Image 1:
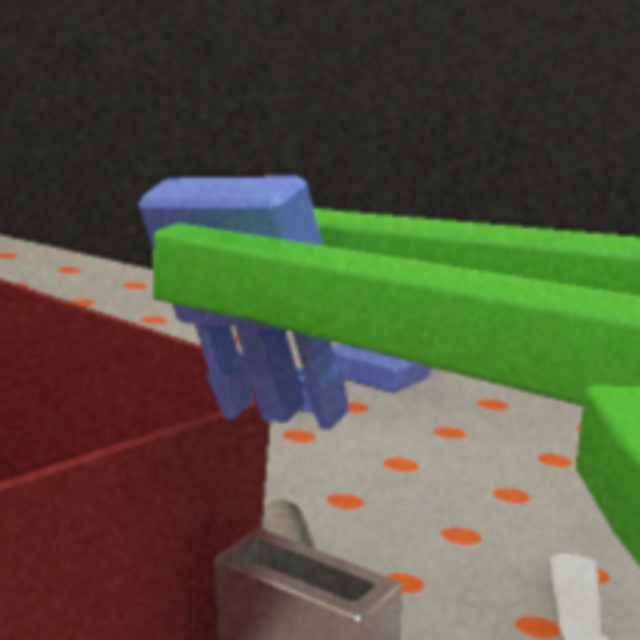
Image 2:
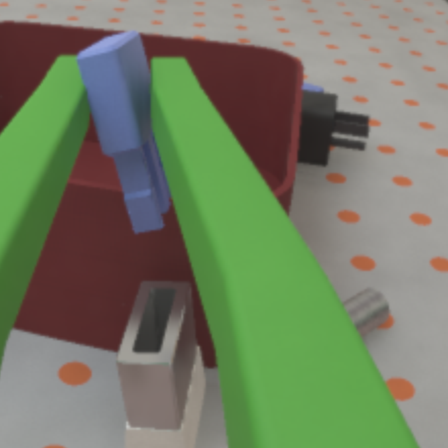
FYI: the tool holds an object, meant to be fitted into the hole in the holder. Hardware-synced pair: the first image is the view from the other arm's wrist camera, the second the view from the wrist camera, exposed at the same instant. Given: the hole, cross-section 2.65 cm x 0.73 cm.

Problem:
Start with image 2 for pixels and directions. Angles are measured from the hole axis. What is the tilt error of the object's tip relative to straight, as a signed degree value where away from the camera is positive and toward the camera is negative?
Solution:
-12°
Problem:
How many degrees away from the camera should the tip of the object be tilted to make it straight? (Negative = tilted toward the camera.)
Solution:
12°
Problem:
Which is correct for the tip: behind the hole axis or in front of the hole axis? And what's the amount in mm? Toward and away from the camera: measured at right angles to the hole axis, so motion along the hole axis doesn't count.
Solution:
5.1 mm behind
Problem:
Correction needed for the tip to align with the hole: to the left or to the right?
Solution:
Left
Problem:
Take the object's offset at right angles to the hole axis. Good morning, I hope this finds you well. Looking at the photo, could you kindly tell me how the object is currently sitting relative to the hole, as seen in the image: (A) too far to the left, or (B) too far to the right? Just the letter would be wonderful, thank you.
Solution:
B
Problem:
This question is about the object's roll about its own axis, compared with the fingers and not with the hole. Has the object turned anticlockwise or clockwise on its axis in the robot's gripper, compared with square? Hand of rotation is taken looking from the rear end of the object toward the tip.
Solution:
Clockwise
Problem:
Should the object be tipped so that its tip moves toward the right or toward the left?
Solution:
Its tip should move toward the left.
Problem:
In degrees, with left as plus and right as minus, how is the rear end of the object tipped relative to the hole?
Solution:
+7°
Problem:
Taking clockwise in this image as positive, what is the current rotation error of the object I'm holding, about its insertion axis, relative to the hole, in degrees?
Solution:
-3°
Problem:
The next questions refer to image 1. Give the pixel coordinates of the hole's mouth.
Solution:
(306, 569)
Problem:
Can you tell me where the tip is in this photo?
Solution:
(285, 413)
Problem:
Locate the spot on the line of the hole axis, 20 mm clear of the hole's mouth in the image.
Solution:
(305, 474)
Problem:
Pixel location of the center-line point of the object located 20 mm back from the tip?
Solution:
(255, 314)
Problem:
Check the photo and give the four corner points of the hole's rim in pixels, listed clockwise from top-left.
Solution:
(237, 555), (261, 538), (377, 584), (354, 603)
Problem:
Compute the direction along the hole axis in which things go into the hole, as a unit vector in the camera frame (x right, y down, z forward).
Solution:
[0.04, 0.87, 0.49]
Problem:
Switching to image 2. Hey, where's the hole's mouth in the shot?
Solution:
(155, 318)
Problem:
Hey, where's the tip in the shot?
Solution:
(156, 212)
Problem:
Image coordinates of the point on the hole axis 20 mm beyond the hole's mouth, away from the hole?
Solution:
(146, 257)
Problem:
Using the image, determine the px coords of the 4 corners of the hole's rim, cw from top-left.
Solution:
(150, 287), (176, 288), (160, 354), (131, 352)
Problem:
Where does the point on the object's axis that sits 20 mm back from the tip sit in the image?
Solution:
(134, 134)
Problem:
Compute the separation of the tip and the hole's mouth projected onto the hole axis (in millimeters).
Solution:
29.4
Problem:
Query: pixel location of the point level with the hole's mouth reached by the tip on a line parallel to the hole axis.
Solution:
(168, 304)
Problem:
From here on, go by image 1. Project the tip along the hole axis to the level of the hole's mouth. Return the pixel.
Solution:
(288, 553)
